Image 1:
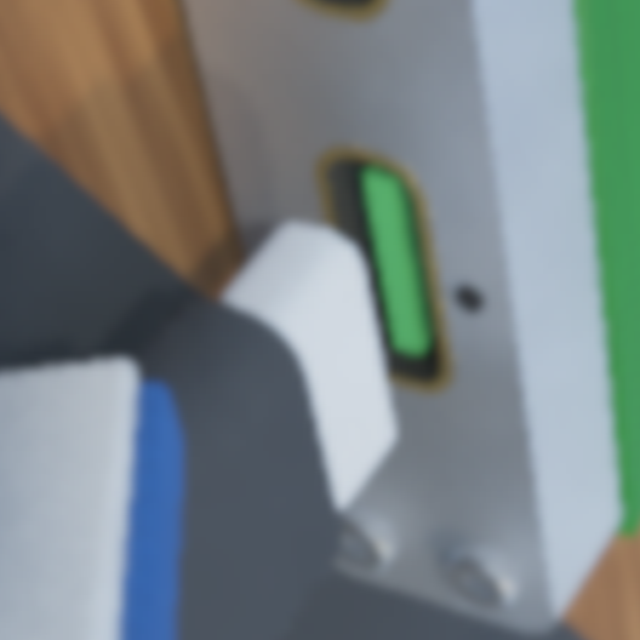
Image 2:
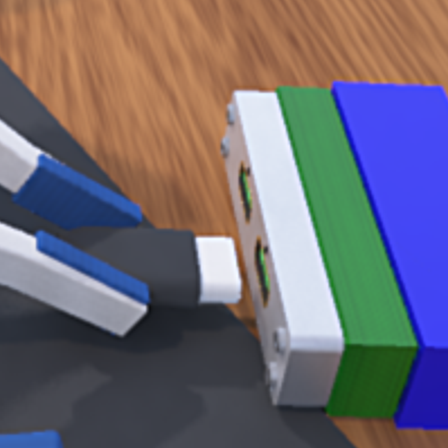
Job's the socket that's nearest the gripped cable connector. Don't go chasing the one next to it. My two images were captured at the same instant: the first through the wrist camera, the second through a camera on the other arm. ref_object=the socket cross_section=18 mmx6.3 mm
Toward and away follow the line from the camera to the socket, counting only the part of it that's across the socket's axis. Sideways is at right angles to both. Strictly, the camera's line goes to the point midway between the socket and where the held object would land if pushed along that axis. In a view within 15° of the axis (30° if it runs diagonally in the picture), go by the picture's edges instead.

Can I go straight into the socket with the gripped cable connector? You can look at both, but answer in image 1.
Yes. It's lined up and straight, so push it straight in.
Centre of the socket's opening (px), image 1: (386, 275)
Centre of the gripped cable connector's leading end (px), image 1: (338, 337)
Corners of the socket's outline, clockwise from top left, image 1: (320, 148), (411, 170), (448, 392), (364, 368)
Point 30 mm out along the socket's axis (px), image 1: (125, 612)
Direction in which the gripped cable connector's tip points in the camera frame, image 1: [0.50, -0.70, 0.51]
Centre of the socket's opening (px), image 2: (261, 271)
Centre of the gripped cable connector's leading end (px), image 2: (234, 270)
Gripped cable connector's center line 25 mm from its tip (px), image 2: (122, 266)
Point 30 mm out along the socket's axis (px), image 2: (126, 266)
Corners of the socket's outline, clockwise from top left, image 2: (258, 234), (270, 287), (265, 309), (254, 255)
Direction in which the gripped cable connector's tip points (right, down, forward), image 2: [1.00, 0.04, 0.04]
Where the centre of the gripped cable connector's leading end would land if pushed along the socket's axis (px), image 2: (261, 271)
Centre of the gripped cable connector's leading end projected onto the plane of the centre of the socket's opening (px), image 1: (386, 275)
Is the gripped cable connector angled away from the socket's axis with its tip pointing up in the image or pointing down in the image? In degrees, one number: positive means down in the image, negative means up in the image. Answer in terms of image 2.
0
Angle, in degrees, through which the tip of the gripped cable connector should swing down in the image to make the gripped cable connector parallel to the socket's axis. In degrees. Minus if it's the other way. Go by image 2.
0
